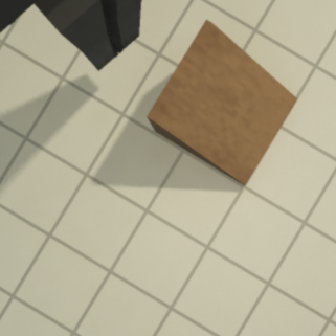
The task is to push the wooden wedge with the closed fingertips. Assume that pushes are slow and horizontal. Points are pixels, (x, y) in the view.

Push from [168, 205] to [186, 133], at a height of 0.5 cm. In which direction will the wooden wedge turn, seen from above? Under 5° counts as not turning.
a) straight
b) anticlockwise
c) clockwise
c
